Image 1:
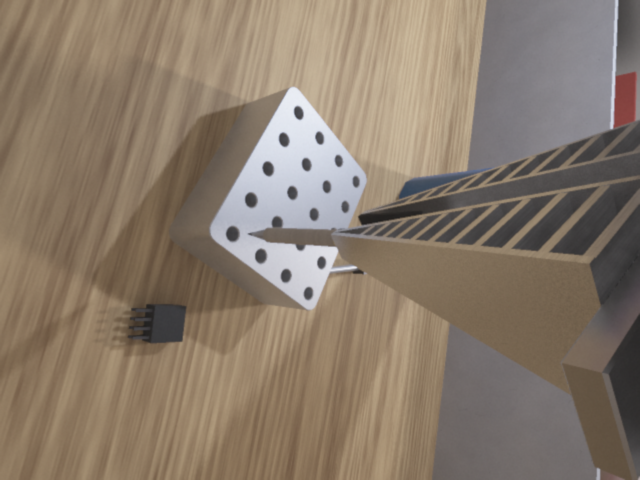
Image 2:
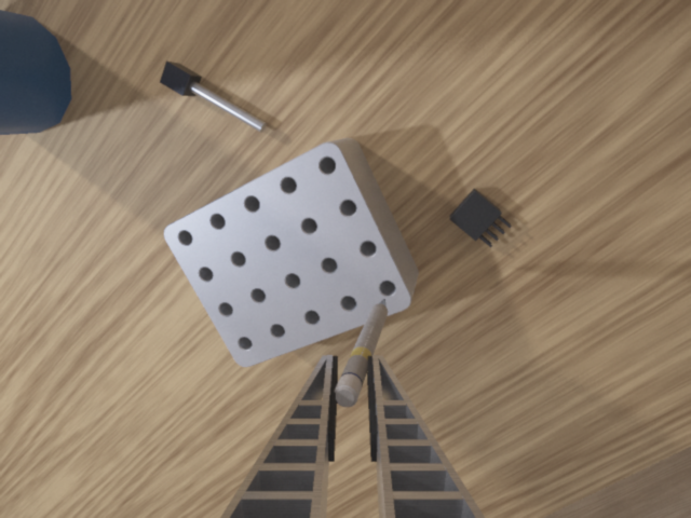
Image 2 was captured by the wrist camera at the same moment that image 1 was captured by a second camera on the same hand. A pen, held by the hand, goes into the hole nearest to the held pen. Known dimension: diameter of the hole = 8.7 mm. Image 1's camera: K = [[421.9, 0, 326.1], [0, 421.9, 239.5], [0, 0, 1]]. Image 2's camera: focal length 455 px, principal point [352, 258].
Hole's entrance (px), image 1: [232, 234]
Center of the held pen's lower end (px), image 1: [248, 233]
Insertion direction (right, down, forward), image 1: [-0.74, 0.01, 0.67]
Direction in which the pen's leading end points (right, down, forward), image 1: [-0.75, -0.04, 0.66]
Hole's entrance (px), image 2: [387, 288]
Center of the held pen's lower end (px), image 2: [384, 299]
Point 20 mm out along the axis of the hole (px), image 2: [381, 302]
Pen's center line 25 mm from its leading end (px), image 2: [377, 317]
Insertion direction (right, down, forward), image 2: [0.22, -0.30, 0.93]
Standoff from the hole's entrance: 15 mm
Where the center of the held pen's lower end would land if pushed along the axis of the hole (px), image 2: [388, 288]
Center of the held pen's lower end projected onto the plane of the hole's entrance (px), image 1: [232, 234]
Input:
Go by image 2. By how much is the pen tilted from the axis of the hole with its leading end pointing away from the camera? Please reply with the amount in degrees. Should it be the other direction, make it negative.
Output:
3
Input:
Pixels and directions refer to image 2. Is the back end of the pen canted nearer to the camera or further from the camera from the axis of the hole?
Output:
Nearer
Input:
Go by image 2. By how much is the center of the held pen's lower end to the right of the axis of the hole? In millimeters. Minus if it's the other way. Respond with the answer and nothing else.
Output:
1
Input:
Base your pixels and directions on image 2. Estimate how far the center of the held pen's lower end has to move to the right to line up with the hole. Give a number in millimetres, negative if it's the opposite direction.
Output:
-1
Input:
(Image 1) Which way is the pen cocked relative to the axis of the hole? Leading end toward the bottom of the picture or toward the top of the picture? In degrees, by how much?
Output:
Up, 3°
